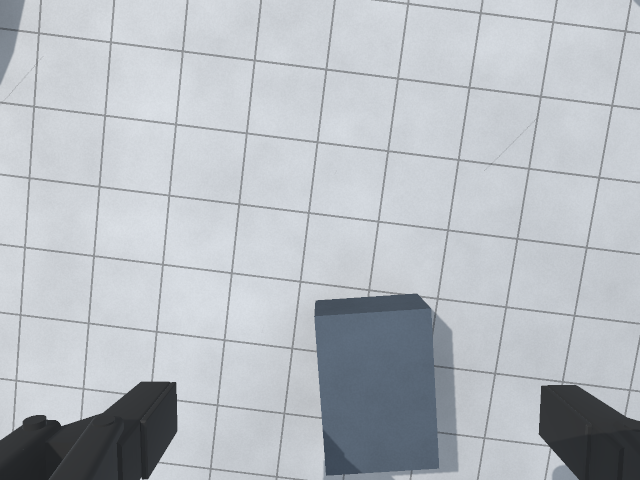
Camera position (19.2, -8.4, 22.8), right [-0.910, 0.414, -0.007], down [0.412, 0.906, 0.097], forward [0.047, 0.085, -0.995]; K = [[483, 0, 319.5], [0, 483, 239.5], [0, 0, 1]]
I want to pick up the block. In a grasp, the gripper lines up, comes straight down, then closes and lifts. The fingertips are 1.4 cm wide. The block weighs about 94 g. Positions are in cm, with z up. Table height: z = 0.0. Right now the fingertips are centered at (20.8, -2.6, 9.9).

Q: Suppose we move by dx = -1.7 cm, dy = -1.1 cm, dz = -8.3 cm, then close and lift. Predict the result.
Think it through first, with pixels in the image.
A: Open fingertips: (255, 288) and (481, 289)
Their height above the table: 1.5 cm
Way in: clear.
The fingers overlap it by 1.5 cm from their tips.
They meet a corner or a slope.
That's too steep for friction to hold.
Answer: It slips out as the fingers close.
